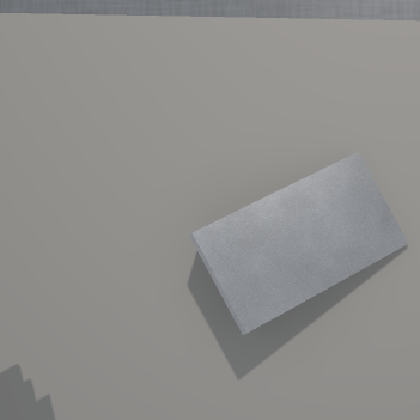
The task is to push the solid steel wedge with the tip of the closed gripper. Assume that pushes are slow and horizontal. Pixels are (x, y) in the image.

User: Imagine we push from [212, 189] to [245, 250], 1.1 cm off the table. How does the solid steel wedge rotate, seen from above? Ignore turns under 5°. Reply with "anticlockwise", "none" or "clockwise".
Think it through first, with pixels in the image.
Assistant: In the image, it goes mostly down.
The center of mass is at [281, 251].
The push's line passes left of the center of mass.
Pushing down, left of the center of mass, turns it counterclockwise.
Answer: anticlockwise
